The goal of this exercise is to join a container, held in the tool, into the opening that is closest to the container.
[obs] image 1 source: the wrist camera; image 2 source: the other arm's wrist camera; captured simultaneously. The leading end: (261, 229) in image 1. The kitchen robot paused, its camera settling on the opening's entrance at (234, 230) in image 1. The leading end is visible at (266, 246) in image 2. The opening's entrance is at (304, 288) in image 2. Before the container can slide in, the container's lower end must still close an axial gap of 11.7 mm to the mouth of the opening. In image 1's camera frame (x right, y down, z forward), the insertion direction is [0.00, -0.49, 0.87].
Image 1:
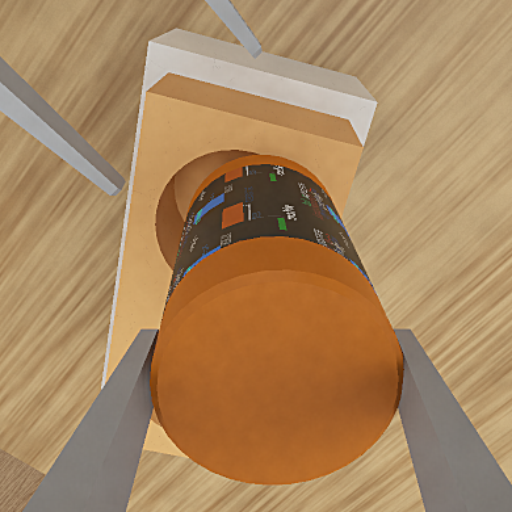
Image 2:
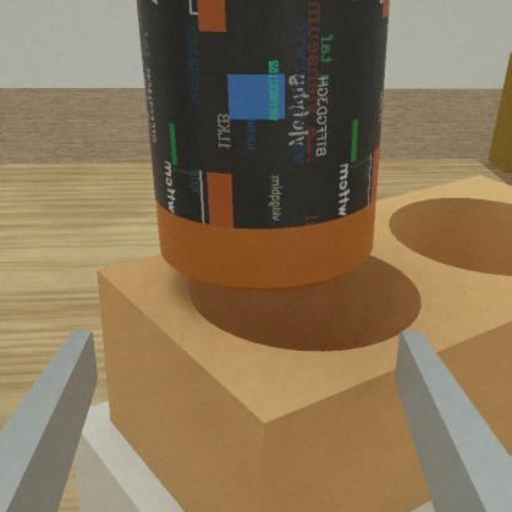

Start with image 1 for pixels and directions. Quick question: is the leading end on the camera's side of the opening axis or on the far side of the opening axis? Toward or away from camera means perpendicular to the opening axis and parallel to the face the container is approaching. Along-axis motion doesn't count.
camera's side

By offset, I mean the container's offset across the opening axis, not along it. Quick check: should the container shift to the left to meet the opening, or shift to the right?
It should shift to the left.

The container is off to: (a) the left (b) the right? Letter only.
b

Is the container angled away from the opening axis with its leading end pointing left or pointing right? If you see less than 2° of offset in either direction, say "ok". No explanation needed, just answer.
left

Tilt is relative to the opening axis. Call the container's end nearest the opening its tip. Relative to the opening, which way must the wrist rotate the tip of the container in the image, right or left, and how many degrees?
Right, 2.9 degrees

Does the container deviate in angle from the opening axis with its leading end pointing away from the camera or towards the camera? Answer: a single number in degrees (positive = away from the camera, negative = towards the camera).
1.7
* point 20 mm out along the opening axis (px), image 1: (232, 246)
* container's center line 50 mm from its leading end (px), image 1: (266, 275)
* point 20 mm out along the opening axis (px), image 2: (308, 228)
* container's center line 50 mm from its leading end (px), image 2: (263, 75)
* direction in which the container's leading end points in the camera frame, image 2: [0.03, 0.86, 0.50]
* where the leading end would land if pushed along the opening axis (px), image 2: (264, 280)
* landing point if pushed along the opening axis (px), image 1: (262, 220)
